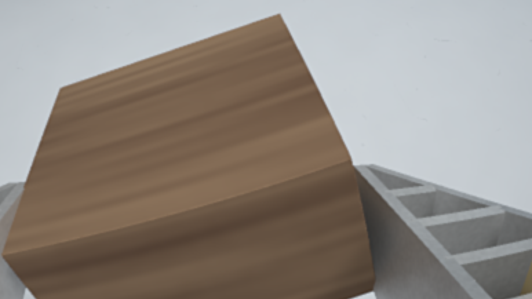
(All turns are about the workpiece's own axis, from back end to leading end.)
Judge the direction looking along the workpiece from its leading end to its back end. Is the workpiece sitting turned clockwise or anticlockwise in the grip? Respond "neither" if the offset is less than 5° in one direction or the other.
clockwise
